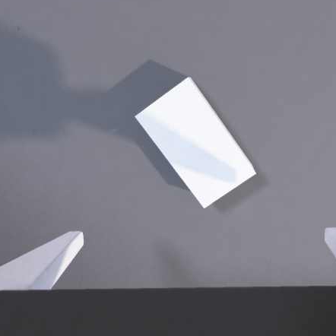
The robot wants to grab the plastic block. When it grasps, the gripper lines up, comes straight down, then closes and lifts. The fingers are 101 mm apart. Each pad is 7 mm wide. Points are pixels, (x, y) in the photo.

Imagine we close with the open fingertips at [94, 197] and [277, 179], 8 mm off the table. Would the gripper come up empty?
Yes
